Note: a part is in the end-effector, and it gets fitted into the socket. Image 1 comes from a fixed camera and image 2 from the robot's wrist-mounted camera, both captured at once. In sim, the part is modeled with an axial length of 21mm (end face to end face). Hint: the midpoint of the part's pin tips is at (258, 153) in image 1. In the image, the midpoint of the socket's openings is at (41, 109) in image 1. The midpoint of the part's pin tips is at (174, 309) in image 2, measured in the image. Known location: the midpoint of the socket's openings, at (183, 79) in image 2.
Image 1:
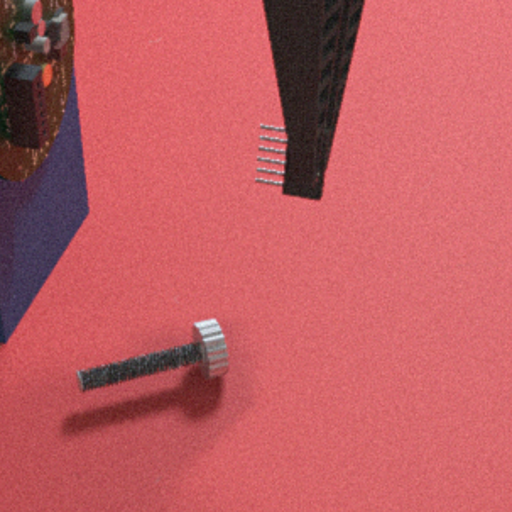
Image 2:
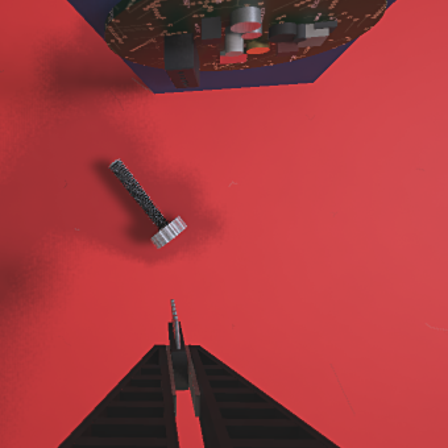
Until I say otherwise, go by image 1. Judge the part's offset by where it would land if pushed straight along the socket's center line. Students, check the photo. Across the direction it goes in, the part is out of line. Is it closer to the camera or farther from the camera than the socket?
Closer

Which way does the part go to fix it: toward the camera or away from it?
Away from the camera, 4.0 mm.

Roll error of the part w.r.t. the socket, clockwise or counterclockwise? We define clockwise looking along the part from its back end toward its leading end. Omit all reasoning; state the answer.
clockwise

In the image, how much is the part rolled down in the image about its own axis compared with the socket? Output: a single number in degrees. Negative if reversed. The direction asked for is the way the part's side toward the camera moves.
-11

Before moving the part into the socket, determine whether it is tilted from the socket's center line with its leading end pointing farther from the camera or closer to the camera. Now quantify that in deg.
3° closer
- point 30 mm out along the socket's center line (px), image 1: (129, 123)
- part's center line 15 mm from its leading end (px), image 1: (305, 161)
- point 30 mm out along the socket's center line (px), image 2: (186, 174)
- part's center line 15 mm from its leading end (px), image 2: (177, 353)
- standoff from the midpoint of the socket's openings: 74.0 mm
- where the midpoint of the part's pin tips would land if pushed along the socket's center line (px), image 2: (168, 80)
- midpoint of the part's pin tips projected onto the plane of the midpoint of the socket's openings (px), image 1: (35, 117)

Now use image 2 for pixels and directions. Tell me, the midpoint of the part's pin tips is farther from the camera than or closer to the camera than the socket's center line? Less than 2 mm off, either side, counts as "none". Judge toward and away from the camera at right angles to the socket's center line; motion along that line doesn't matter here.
none
